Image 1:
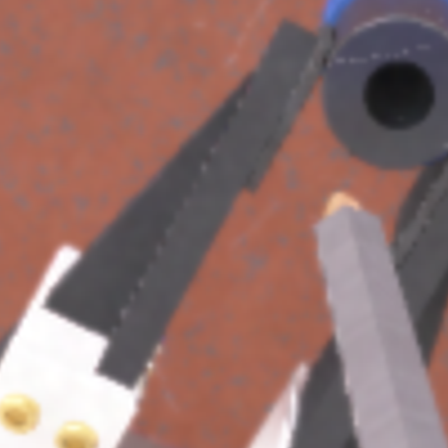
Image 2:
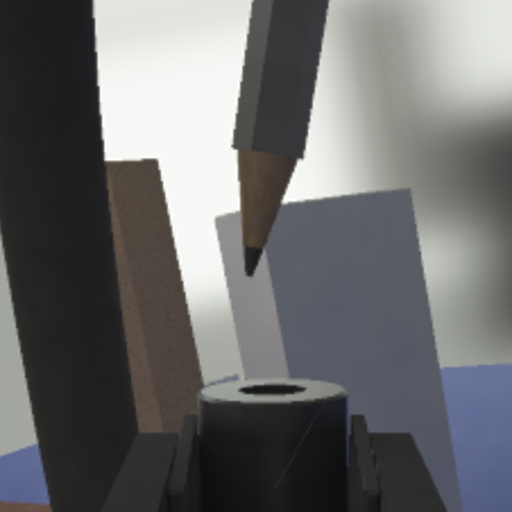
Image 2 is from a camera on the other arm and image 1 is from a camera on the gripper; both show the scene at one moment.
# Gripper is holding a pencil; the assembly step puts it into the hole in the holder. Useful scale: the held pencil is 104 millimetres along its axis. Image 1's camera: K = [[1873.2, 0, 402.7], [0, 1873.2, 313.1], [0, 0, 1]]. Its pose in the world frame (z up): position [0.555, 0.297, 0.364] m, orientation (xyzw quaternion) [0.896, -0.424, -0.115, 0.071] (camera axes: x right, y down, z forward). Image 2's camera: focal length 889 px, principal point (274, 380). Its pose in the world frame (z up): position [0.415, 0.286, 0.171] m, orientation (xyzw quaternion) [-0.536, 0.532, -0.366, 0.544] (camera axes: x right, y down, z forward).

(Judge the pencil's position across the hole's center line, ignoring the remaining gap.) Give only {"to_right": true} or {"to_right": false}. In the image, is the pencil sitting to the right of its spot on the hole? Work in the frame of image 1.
{"to_right": false}
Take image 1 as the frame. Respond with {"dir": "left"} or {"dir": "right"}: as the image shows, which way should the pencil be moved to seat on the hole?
{"dir": "right"}
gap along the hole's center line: 14 mm
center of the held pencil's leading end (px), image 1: (337, 191)
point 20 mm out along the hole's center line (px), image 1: (398, 134)
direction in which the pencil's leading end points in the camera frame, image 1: [-0.13, -0.43, 0.89]
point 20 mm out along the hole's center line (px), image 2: (269, 218)
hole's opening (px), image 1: (399, 95)
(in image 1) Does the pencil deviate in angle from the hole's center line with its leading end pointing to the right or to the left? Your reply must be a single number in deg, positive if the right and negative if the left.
-7.3
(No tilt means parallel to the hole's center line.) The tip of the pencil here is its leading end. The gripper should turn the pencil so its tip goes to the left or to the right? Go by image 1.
So the tip goes to the right.
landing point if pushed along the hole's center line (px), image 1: (341, 161)
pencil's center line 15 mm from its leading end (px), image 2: (271, 130)
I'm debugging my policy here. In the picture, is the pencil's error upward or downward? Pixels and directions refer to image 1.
Downward
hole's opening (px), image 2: (272, 389)
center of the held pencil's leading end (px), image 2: (249, 276)
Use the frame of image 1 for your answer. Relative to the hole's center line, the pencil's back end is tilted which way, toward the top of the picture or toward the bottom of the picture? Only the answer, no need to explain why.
down
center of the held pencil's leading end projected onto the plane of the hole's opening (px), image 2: (251, 404)
